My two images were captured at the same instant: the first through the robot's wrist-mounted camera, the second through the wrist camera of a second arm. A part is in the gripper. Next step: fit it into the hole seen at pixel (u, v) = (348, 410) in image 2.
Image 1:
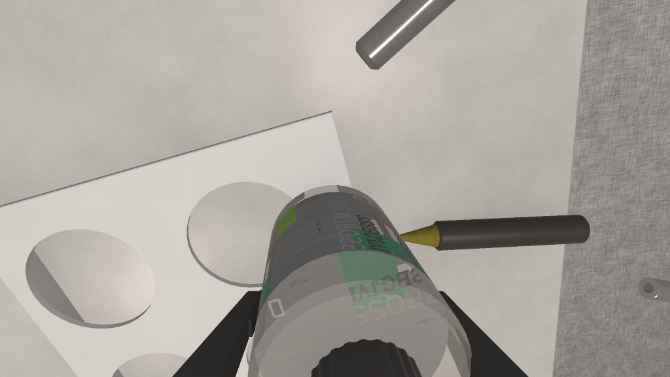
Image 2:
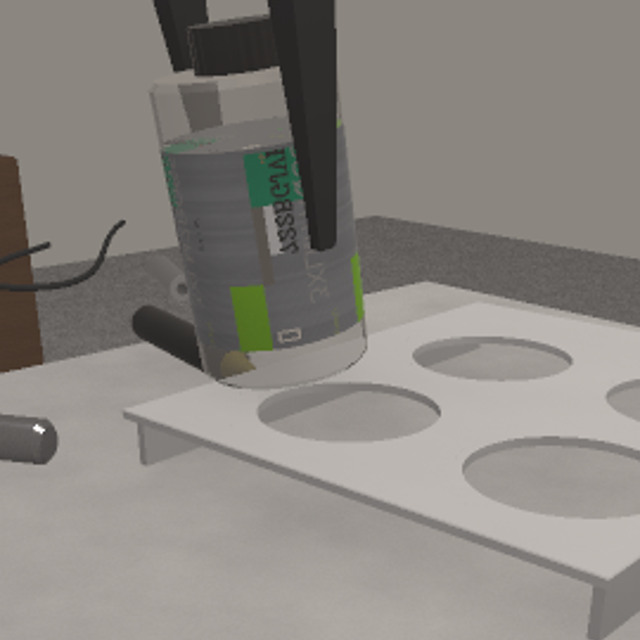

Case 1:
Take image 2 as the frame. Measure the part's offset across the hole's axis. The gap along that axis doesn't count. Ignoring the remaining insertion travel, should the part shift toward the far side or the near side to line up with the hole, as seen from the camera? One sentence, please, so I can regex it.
It should shift toward the near side.
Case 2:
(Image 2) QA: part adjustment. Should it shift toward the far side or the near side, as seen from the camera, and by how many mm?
Near side, 31.5 mm
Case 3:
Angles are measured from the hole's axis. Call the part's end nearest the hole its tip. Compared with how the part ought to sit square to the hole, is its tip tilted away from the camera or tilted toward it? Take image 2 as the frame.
Away from the camera
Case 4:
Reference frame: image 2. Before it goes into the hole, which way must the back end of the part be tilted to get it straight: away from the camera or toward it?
The back end must be tilted 4° away from the camera.
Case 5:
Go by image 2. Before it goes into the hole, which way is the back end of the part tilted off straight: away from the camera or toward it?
The back end is tilted 4° toward the camera.
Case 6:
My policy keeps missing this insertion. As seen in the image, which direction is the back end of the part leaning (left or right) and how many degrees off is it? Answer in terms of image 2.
Left, 7 degrees
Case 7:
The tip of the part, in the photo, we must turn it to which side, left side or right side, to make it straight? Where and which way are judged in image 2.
left
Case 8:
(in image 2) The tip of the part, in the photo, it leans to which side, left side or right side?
right
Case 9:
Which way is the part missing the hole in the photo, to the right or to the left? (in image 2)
It's missing it to the left.
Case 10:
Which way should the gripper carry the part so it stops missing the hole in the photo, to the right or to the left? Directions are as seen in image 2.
It should carry it to the right.
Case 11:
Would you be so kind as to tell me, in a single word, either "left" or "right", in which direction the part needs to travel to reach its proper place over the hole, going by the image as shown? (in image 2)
right
